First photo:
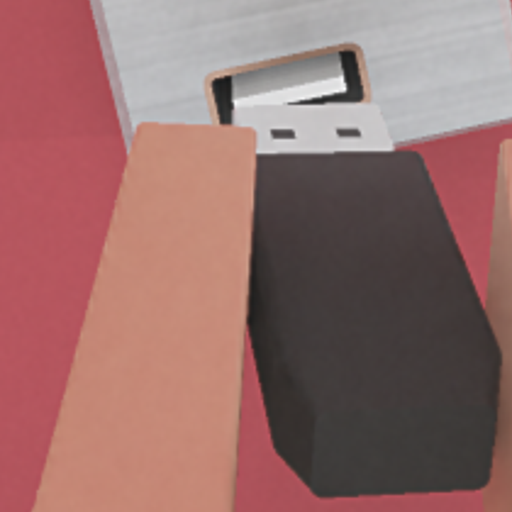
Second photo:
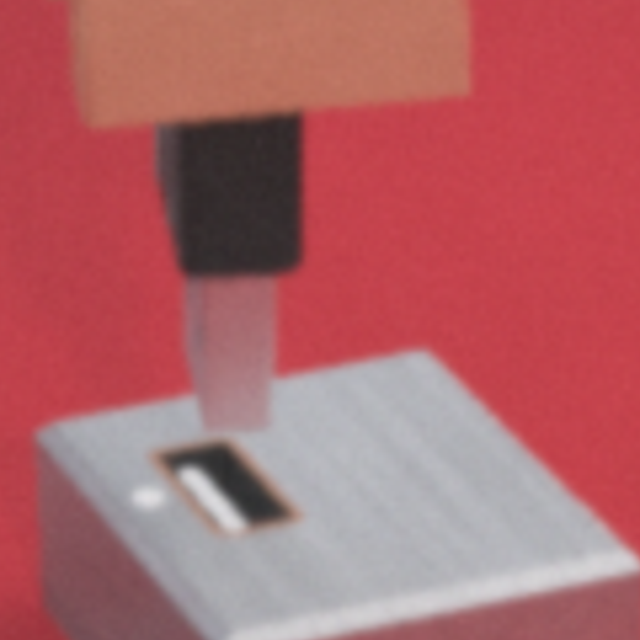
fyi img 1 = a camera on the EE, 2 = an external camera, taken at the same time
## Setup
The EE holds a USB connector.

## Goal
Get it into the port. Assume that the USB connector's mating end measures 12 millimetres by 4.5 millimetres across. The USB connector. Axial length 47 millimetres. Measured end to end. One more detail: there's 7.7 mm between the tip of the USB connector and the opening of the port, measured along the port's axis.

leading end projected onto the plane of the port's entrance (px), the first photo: (299, 87)
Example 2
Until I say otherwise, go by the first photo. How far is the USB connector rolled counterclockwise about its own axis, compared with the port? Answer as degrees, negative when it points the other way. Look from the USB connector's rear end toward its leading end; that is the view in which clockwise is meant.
-15
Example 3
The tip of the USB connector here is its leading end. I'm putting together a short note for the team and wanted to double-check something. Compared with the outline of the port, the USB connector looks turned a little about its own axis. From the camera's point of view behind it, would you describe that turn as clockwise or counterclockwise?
Clockwise
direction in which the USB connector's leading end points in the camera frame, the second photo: [0.00, 0.88, 0.48]
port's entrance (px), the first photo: (288, 90)
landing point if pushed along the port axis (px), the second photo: (230, 492)
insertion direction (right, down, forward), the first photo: [-0.12, -0.28, 0.95]
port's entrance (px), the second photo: (224, 486)
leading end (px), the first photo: (304, 128)
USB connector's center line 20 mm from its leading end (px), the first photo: (340, 245)
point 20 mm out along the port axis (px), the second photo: (216, 209)
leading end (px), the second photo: (227, 387)
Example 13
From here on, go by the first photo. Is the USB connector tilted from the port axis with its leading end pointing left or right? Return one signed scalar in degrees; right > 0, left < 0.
-5
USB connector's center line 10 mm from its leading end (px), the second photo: (228, 252)
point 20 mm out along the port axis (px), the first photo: (300, 203)
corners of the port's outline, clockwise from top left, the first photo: (209, 79), (354, 47), (365, 100), (221, 132)
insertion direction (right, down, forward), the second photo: [0.03, 0.91, 0.41]
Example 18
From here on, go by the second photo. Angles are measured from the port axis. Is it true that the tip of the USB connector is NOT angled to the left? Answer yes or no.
no
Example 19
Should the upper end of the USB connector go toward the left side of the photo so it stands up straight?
Yes
